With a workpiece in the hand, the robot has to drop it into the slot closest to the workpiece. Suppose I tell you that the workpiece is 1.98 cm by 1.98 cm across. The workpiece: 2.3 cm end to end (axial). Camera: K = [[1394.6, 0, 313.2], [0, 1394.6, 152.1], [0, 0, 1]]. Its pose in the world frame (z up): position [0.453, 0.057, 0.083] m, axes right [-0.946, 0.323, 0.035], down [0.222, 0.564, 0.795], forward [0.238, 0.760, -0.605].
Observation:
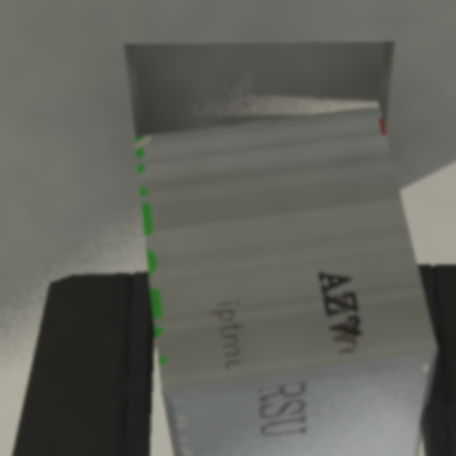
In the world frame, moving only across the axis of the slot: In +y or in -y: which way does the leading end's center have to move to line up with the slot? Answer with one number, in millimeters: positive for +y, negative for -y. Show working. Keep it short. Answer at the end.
Move right ≈ 0.1 mm, along [-0.94, 0.34, 0.00]
Move away from the camera ≈ -2.9 mm, along [0.34, 0.94, 0.00]
y: 0.1 × 0.34 + -2.9 × 0.94 = -2.7 mm
Final answer: -2.7

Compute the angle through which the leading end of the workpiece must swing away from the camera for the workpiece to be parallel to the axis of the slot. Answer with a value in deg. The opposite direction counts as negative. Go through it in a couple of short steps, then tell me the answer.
If it were straight, the workpiece would be seen about 54° from end-on
It's seen about 56° from end-on
Its rear end leans 56 - 54 = 2° away from the camera, so its leading end points towards the camera
Final answer: 2

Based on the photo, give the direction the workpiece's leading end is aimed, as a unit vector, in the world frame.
[0.11, -0.08, -0.99]

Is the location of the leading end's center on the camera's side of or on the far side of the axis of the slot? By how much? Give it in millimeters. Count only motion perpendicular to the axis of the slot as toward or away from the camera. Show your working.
Leading end at [259, 184], slot at [260, 126]
Gap along the axis ≈ 4.1 mm
Pushed straight in, it lands at [259, 147]
Its miss has a component of 20.3 px away from the camera
Scale that way ≈ 7.1 px/mm
Offset = 20.3 / 7.1 = 2.9 mm
Final answer: Far side, 2.9 mm

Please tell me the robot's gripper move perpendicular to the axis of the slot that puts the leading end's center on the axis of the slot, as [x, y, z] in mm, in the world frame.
[-1.1, -2.6, 0.0]

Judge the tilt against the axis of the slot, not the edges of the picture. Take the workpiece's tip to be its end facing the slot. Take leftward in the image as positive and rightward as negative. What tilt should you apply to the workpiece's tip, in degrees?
-7°

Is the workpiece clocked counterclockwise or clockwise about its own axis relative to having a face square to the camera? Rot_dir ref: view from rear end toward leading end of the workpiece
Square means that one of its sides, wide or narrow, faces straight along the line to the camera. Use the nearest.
Clockwise
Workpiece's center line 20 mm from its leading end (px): [295, 397]
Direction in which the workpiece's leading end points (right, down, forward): [-0.16, -0.81, 0.57]
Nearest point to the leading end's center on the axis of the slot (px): [261, 164]
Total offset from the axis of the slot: 2.9 mm
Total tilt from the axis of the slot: 8°
